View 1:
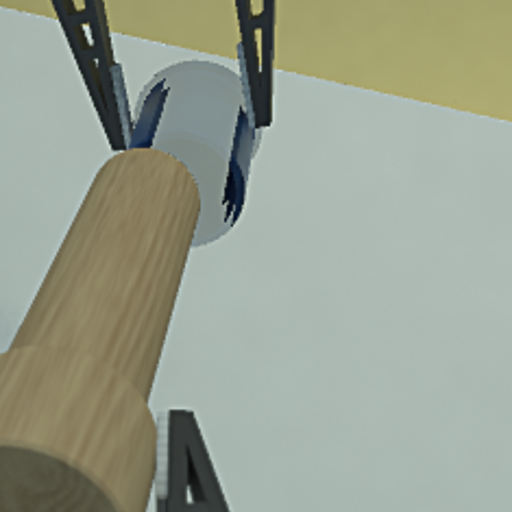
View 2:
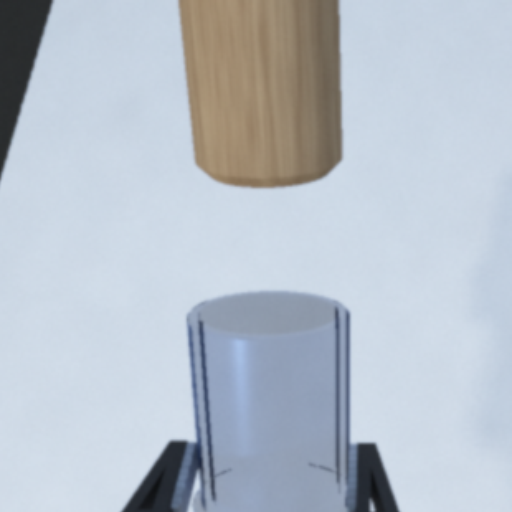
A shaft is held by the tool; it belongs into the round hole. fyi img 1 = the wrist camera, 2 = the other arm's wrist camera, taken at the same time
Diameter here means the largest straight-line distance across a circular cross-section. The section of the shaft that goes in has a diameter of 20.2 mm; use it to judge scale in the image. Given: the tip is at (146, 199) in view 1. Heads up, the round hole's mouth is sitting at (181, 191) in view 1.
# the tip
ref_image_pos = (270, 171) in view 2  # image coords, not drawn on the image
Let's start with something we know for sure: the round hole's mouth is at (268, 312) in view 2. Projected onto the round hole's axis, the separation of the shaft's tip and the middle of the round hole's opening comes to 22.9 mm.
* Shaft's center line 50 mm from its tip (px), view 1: (101, 316)
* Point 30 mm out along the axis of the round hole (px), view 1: (163, 262)
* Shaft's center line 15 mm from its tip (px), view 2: (262, 52)
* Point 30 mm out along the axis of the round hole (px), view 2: (260, 108)
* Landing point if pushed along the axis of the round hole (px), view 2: (275, 331)
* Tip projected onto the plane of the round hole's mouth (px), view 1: (161, 147)
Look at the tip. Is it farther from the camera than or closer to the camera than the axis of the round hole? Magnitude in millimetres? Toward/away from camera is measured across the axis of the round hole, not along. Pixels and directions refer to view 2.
Closer, 10 mm
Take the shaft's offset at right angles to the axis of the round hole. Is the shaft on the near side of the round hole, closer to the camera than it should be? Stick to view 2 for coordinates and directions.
Yes
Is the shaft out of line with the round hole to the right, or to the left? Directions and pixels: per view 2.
right
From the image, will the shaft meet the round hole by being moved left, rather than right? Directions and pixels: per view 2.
Yes
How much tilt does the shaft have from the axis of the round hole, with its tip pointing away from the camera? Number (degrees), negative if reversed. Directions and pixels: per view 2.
5
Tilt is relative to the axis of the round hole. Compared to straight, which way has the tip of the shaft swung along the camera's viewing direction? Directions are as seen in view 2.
Away from the camera
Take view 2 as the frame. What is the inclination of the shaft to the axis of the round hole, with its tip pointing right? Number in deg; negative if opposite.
2
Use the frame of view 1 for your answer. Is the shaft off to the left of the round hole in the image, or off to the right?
It's off to the left.
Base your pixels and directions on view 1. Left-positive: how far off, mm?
6 mm
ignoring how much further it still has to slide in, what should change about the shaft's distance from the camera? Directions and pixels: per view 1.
make it farther
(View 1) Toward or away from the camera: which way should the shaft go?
Away from the camera
